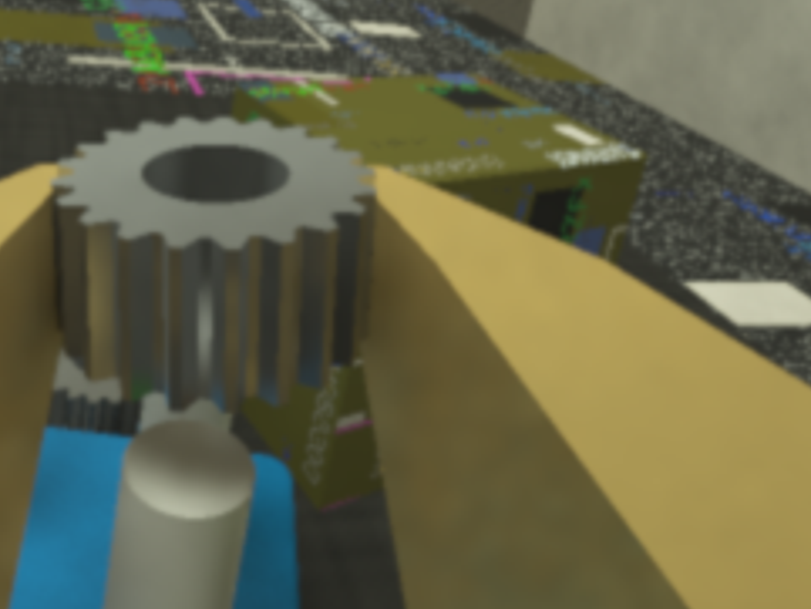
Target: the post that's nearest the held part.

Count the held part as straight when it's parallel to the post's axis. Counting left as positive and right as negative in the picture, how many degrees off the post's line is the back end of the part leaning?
7°

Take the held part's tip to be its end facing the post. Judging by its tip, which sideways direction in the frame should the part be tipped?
Left

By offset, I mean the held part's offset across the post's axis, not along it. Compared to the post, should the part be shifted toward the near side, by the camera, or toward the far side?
Toward the near side, 6 mm.

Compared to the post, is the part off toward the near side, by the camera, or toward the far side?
Toward the far side, 6 mm.

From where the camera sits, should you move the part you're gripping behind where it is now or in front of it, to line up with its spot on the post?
In front
